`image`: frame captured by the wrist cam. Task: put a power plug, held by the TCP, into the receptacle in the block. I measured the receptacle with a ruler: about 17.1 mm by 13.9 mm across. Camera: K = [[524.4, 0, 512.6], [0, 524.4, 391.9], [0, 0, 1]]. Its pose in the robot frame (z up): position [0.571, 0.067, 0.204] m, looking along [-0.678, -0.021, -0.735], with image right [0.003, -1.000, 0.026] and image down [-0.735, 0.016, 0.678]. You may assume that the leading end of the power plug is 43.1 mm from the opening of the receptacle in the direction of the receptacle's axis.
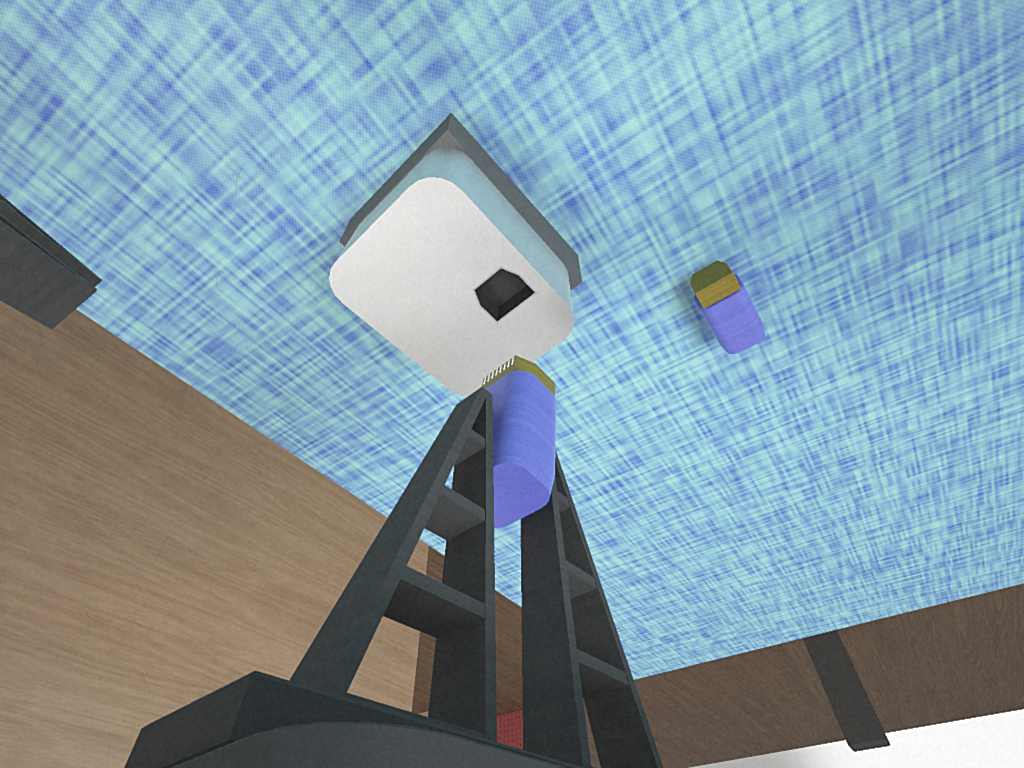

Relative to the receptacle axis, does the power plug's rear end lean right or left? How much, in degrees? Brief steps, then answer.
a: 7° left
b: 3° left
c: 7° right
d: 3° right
Tip at (516, 382)
30 mm back along its center line: (506, 457)
If it were straight, that would be at (513, 464)
The difference has a component of 7.7 px left
At about 4.4 px/mm, that's 7.7 / 4.4 = 1.8 mm
Its rear end leans asin(1.8 / 30) = 3° that way, so its tip points right
Final answer: b
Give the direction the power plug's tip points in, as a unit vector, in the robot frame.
[-0.12, -0.10, -0.99]
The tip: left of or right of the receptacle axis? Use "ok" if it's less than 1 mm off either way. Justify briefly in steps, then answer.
Tip at (516, 382), receptacle at (501, 293)
Gap along the axis ≈ 43.1 mm
Pushed straight in, it lands at (518, 302)
Its miss has a component of 16.8 px right
Scale that way ≈ 3.0 px/mm
Offset = 16.8 / 3.0 = 5.6 mm
Final answer: Right
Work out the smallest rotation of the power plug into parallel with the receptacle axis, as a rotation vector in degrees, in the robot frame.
[3, -4, 0]
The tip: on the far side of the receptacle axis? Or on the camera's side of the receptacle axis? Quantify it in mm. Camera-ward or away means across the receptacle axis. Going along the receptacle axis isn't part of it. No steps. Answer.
Far side, 3.1 mm
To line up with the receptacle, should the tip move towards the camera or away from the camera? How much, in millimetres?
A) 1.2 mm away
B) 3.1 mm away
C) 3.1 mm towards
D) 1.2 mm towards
C
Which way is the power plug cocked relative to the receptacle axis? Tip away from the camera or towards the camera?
Away
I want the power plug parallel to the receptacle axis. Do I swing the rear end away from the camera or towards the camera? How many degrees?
Away, 4°
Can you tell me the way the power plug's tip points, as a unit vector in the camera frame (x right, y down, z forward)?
[0.08, -0.58, 0.81]
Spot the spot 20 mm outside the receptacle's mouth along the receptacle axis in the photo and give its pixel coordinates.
(499, 326)
